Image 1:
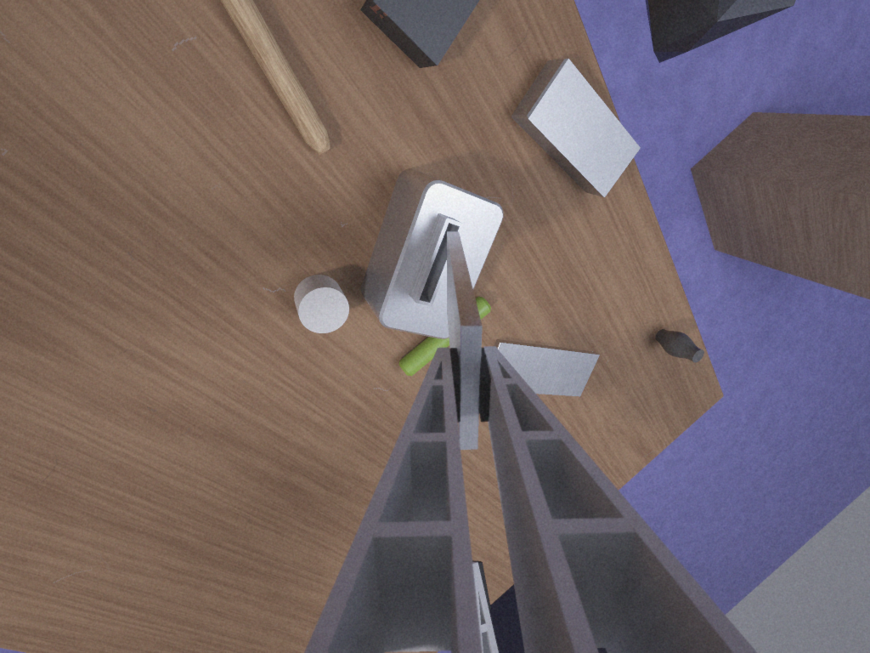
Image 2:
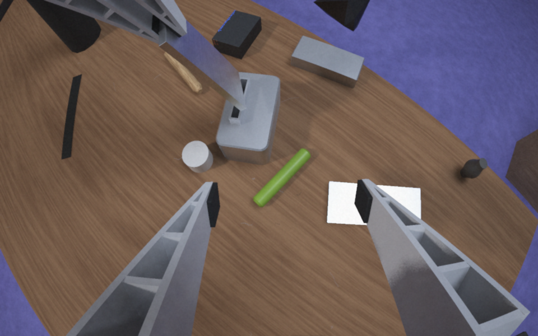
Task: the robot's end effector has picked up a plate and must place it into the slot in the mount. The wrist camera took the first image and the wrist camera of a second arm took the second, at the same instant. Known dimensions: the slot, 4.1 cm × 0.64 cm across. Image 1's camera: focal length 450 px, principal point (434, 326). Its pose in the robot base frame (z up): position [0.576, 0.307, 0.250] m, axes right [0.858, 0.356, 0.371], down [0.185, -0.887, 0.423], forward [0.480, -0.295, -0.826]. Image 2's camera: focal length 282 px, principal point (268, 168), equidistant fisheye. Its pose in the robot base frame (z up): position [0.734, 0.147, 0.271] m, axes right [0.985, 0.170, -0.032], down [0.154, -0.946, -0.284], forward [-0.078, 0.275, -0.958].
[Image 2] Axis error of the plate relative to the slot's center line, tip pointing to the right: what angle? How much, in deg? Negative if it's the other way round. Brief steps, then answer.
Tip at (239, 90)
50 mm back along its center line: (207, 61)
If it were straight, that would be at (231, 53)
The difference has a component of 25.2 px to the left
At about 1.4 px/mm, that's 25.2 / 1.4 = 18.0 mm
Its rear end leans asin(18.0 / 50) = 21° that way, so its tip points to the right
Final answer: 21
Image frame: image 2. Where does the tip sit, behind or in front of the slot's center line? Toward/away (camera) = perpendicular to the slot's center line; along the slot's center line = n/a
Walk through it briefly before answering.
Image 2: tip at (239, 90), slot at (239, 97)
Image 1: tip at (452, 273), slot at (439, 264)
Let g be the gap along the axis, d the offset away from image 2's camera, and s the offset to the right in image 2
s ≈ 1.7 mm
In image 2 it looks 5.9 mm out along the axis: 0.53 g + 0.85 d - 0.01 s = 5.9
In image 1 it looks 7.8 mm out along the axis: 0.49 g - 0.6 d + 0.63 s = 7.8
Solving: g = 12.6 mm, d = -0.9 mm
Final answer: in front
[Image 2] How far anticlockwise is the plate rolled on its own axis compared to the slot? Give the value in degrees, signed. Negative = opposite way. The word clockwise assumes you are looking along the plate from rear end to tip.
23
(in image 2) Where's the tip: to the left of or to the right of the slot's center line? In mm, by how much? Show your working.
Tip at (239, 90), slot at (239, 97)
Gap along the axis ≈ 12.7 mm
Pushed straight in, it lands at (241, 98)
Its miss has a component of 1.9 px to the right
Scale that way ≈ 1.12 px/mm
Offset = 1.9 / 1.12 = 1.7 mm
Final answer: right, 1.7 mm
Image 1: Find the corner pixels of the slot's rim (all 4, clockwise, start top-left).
(448, 222), (459, 226), (430, 302), (419, 300)
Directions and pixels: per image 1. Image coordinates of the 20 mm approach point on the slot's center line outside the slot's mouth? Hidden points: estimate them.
(455, 277)
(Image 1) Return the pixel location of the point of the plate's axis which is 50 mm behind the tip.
(458, 317)
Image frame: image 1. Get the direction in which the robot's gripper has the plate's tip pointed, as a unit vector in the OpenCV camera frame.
[-0.01, -0.43, 0.90]
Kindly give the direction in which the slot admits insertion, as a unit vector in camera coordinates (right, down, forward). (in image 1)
[-0.37, -0.42, 0.83]
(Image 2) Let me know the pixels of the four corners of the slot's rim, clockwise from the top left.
(240, 78), (247, 79), (237, 118), (230, 117)
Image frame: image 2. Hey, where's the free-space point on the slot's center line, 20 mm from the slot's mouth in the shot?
(236, 85)
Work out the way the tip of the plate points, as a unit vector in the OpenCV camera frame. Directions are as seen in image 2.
[0.39, 0.21, 0.90]
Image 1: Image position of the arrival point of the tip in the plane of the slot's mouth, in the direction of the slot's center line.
(442, 265)
